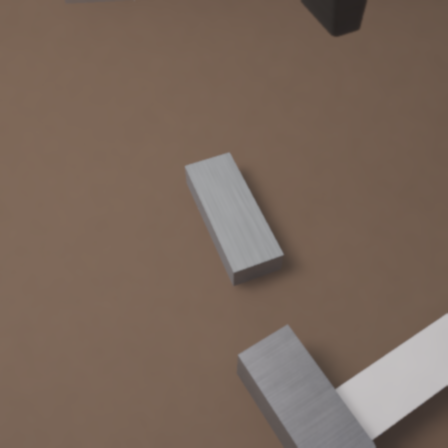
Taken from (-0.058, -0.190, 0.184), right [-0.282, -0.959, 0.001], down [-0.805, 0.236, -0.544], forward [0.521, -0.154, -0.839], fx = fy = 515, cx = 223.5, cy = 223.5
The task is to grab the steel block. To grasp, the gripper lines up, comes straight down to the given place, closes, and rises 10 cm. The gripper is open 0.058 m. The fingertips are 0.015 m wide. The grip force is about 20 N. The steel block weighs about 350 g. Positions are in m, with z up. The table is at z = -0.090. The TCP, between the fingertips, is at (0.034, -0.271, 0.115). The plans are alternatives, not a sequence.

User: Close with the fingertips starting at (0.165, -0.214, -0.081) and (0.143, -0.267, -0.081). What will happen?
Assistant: It slips out as the fingers close.

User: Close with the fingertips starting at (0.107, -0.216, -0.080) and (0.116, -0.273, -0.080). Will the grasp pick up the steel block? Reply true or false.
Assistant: true
